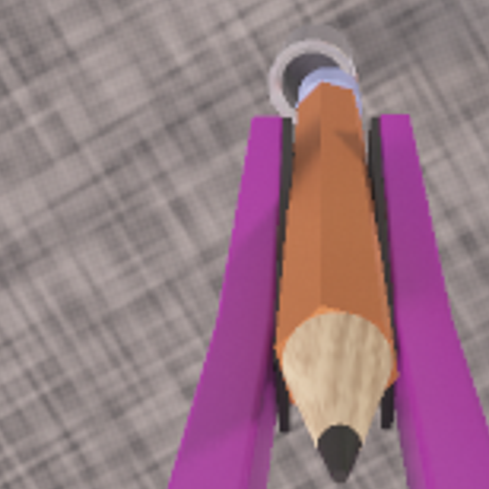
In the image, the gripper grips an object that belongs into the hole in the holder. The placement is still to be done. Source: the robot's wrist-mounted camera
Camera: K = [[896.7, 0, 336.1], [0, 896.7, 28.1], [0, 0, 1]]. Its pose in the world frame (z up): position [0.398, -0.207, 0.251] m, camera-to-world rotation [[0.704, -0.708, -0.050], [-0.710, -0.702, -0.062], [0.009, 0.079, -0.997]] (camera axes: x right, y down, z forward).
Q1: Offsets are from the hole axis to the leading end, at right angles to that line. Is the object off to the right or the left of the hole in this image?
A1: The right
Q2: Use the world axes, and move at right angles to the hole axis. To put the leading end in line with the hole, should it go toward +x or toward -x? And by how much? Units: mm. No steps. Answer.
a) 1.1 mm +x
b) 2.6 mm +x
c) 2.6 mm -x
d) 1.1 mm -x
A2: c
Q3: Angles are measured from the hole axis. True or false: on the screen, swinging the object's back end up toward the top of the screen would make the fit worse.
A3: False
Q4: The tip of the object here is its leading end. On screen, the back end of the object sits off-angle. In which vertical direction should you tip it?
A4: Up
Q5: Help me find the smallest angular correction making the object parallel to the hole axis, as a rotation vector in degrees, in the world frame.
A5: [-5, 4, 0]
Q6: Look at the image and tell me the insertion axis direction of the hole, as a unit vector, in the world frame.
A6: [0.00, 0.00, -1.00]
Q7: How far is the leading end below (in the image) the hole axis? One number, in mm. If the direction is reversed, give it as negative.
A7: -0.5
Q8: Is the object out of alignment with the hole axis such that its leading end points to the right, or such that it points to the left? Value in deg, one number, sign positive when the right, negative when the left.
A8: -0.4
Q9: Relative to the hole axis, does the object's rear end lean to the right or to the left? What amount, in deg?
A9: Right, 0.4°
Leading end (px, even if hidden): (329, 95)
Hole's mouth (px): (312, 84)
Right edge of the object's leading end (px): (354, 95)
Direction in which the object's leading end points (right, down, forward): [-0.02, -0.20, 0.98]
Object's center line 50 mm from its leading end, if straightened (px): (329, 162)
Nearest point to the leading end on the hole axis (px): (311, 98)
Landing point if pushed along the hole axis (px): (329, 82)
